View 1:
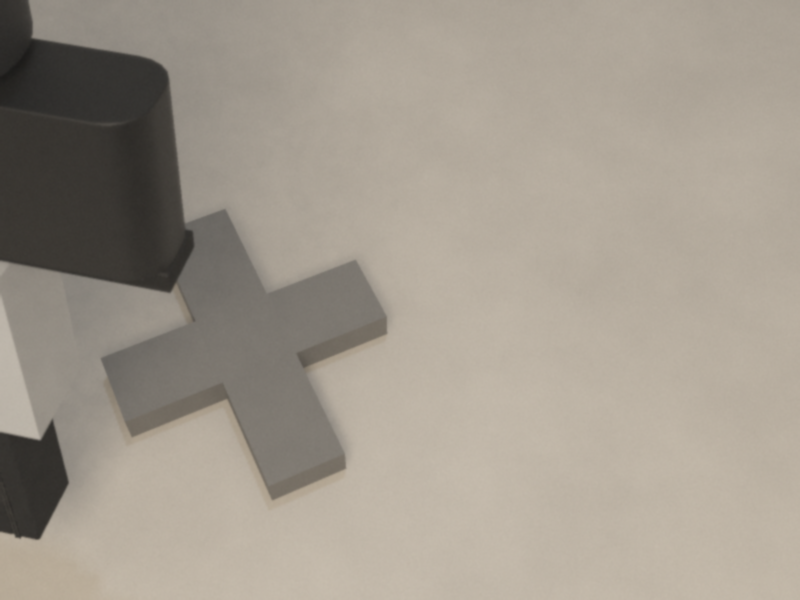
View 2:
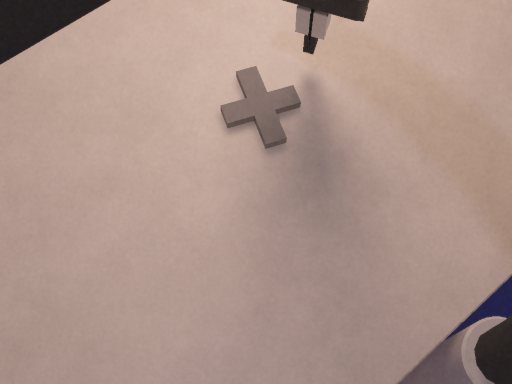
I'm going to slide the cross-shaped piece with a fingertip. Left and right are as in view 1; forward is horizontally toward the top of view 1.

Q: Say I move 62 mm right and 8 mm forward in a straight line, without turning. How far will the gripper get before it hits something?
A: All the way
